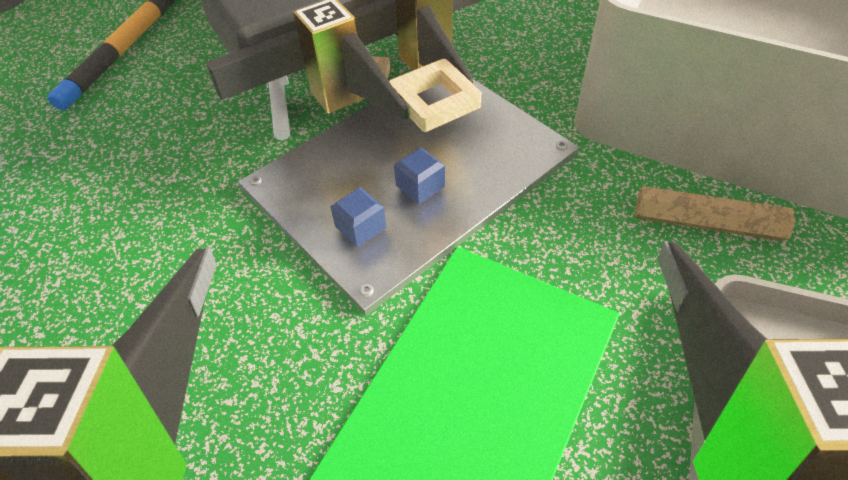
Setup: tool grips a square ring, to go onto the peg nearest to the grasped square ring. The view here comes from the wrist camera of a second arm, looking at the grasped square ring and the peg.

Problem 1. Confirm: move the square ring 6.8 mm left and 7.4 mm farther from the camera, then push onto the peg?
Not yet. That move goes the wrong way. Roll the square ring 10 degrees counterclockwise, as seen from its top. Move the square ring 6.8 mm left and 7.4 mm closer to the camera. Then push it straight on.
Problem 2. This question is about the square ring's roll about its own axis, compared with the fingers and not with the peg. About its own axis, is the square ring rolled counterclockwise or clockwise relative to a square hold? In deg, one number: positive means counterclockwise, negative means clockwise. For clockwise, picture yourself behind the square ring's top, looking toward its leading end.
0
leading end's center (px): [434, 101]
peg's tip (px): [419, 161]
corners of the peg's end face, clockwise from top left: [400, 161], [420, 148], [438, 161], [418, 175]
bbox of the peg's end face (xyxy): [400, 148, 438, 175]
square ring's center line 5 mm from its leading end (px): [434, 90]
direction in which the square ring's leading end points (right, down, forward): [0.03, 0.62, 0.79]
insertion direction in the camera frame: [0.03, 0.62, 0.79]
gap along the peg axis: 23.2 mm
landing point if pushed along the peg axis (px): [435, 147]
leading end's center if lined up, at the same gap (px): [416, 115]
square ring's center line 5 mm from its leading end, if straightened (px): [434, 90]
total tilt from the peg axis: 0 degrees
